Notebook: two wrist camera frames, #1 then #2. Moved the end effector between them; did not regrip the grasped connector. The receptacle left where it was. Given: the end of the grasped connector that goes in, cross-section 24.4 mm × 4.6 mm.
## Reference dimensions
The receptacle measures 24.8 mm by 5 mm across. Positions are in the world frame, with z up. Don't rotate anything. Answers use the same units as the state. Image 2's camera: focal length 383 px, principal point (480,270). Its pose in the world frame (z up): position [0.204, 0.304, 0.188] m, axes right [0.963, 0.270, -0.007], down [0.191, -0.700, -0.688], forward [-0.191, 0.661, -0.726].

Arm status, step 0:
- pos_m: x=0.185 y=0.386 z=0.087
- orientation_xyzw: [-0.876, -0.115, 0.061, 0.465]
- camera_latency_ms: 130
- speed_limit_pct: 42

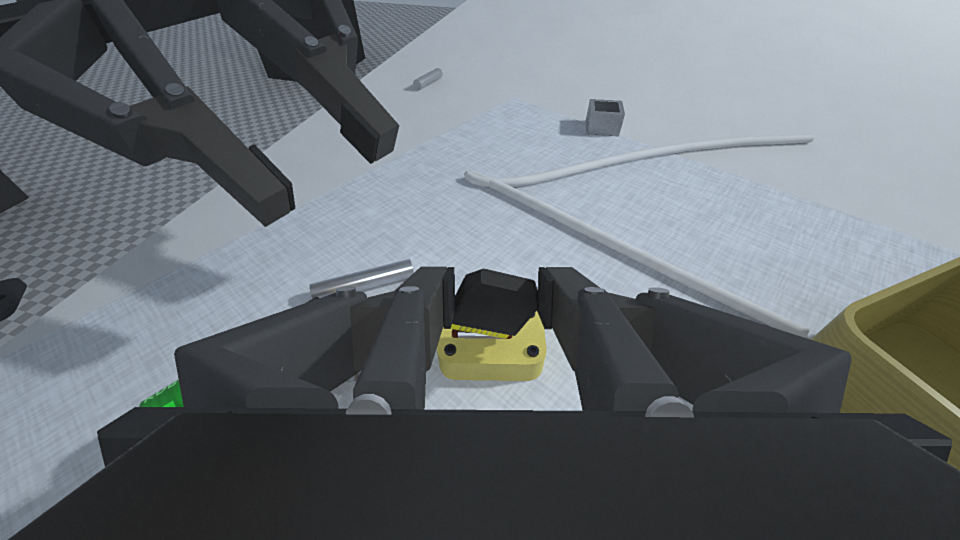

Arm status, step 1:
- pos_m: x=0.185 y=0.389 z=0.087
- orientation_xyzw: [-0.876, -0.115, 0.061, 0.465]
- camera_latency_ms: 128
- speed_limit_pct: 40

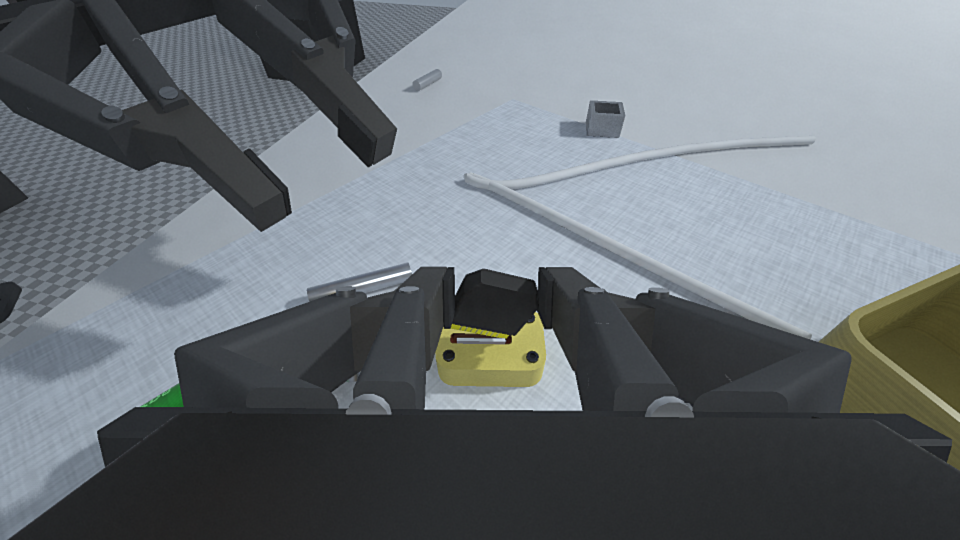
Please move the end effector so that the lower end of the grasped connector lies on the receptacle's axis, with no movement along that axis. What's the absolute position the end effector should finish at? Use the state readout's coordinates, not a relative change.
x=0.186 y=0.389 z=0.087

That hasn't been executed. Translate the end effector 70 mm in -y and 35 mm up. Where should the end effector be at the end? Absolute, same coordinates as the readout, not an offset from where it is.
x=0.185 y=0.319 z=0.122
